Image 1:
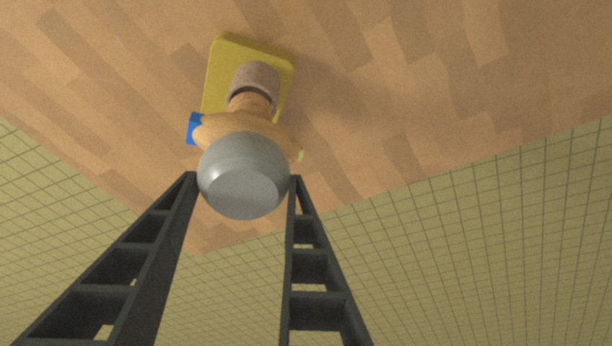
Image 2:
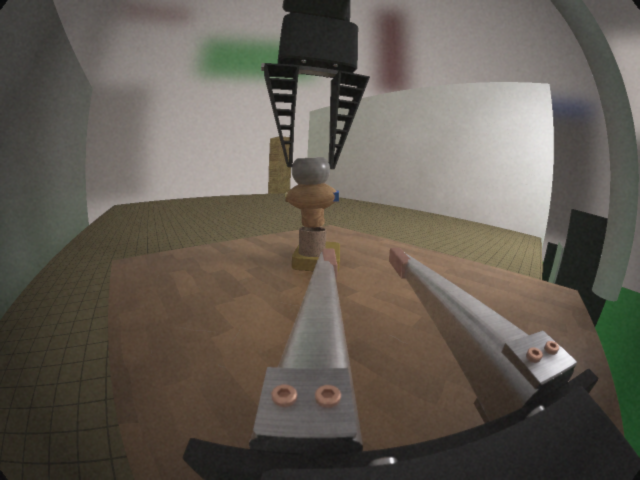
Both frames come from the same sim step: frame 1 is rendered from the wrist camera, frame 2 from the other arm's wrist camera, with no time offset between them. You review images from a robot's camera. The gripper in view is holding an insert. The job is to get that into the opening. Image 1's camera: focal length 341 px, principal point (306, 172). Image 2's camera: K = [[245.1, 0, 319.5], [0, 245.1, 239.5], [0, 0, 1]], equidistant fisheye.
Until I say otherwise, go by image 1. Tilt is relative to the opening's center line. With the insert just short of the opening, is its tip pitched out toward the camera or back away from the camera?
Back away from the camera

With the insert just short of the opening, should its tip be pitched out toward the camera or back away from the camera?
Out toward the camera

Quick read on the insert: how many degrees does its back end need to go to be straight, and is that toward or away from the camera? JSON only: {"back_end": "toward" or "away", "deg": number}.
{"back_end": "away", "deg": 6}

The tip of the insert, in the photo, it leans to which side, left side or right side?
left
